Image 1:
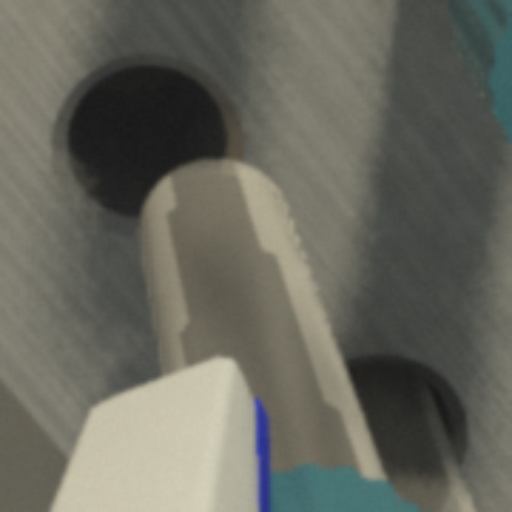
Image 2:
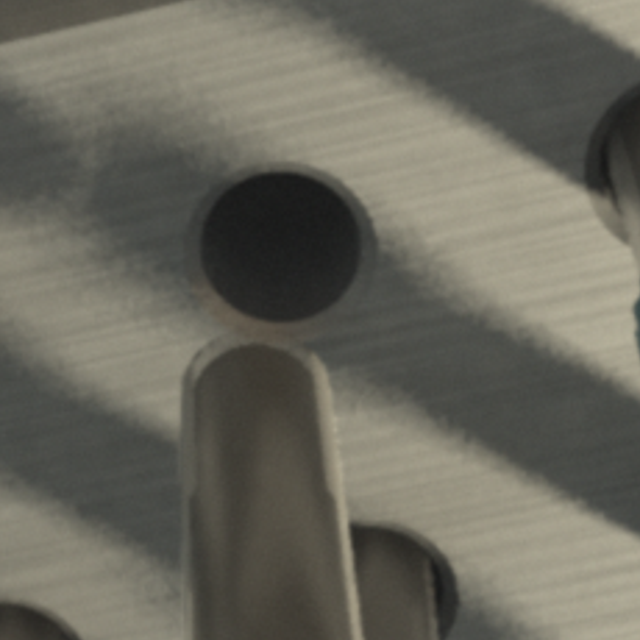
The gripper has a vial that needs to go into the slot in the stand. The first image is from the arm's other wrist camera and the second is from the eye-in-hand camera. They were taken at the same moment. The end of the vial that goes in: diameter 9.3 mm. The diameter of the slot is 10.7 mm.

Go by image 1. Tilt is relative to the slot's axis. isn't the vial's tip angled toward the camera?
no
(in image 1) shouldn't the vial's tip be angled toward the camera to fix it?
yes
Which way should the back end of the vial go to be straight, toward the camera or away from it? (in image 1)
Away from the camera, by 2.8°.
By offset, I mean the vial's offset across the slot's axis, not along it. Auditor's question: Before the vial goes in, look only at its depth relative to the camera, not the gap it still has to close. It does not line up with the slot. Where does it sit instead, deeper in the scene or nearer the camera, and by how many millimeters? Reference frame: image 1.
Deeper in the scene, 1 mm
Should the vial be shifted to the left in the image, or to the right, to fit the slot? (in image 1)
It should be shifted to the left.
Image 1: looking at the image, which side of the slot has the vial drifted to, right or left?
right
